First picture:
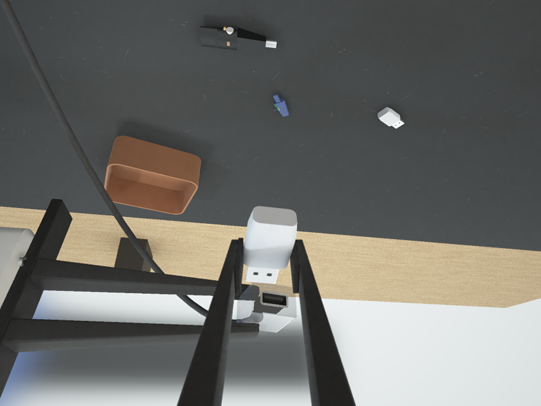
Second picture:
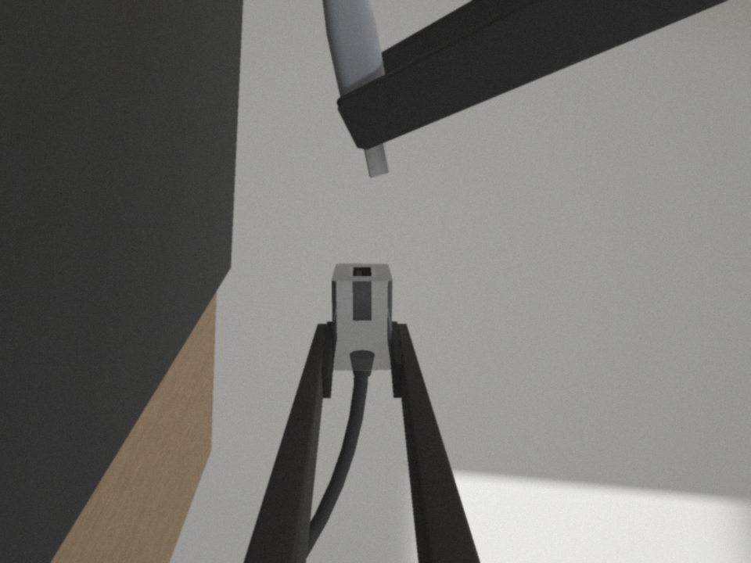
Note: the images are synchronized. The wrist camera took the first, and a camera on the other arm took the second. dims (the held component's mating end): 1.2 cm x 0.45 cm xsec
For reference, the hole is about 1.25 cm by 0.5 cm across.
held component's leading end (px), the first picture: [260, 278]
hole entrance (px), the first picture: [274, 299]
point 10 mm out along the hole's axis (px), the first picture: [282, 291]
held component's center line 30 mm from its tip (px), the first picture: [272, 225]
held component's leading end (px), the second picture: [379, 170]
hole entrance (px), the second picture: [362, 271]
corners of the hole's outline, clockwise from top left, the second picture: [353, 267], [370, 267], [371, 276], [352, 276]
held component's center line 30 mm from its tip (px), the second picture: [350, 21]
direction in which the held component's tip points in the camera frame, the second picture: [0.20, 0.88, 0.42]
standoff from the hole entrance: 27.0 mm
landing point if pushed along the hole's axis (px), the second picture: [378, 286]
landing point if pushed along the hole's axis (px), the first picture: [239, 302]
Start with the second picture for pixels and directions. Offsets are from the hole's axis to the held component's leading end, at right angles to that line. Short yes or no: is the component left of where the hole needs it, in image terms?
No
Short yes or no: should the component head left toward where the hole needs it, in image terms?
Yes
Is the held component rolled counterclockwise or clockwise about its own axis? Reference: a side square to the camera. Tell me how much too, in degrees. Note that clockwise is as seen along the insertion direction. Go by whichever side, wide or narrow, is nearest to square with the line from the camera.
clockwise, 2°
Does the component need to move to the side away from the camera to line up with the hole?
Yes
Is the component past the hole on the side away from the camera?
No
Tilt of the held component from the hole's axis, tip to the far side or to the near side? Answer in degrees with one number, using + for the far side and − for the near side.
+12
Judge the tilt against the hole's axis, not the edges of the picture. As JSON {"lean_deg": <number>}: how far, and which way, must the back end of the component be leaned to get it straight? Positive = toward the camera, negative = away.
{"lean_deg": -12}
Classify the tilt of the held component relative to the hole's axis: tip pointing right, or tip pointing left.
right
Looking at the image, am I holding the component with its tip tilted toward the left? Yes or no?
No
